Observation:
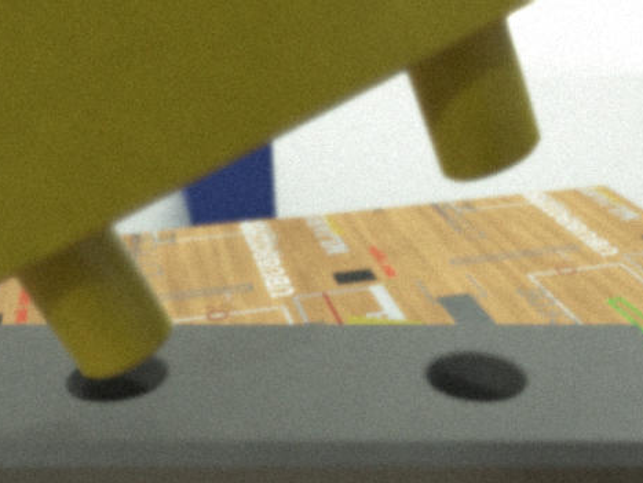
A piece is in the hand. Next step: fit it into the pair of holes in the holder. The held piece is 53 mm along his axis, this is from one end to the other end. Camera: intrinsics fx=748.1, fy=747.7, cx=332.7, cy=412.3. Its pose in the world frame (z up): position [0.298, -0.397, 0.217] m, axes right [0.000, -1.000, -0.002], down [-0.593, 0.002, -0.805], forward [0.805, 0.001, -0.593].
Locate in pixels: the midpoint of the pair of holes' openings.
[296, 374]

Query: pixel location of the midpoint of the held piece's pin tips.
[312, 256]

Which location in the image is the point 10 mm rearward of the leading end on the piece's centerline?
[260, 145]

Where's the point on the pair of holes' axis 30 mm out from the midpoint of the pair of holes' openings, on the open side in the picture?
[285, 31]

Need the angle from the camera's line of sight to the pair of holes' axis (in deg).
61

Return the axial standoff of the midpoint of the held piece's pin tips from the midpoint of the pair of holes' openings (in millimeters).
13

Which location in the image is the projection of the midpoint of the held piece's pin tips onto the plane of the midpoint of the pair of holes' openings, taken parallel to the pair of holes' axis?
[314, 386]

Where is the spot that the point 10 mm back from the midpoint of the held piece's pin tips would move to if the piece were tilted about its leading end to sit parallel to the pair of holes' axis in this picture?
[310, 134]

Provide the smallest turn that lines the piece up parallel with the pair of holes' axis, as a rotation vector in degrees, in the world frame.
[24, 1, -2]

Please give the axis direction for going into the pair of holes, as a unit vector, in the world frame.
[-0.07, 0.00, -1.00]

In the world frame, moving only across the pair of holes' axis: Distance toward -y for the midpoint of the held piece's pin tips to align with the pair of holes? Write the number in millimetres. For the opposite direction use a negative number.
-2

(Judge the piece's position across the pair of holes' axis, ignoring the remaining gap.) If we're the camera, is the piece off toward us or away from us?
toward us

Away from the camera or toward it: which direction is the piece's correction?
Away from the camera.

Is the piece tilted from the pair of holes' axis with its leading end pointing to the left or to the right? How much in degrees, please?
24° right

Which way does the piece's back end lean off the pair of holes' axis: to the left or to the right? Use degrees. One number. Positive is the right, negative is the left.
-24

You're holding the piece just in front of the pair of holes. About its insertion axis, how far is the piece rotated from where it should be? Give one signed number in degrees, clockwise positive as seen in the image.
-15°
